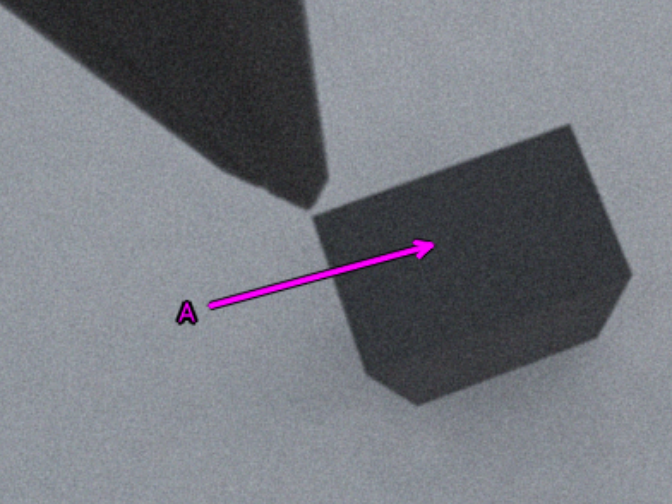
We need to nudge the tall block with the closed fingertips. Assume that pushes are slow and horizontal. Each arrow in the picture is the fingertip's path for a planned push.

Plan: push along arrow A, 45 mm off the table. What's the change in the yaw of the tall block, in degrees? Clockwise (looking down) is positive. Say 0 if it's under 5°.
17

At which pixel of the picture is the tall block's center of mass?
[480, 288]

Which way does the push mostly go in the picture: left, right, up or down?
right

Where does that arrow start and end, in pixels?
From [211, 305] to [430, 245]
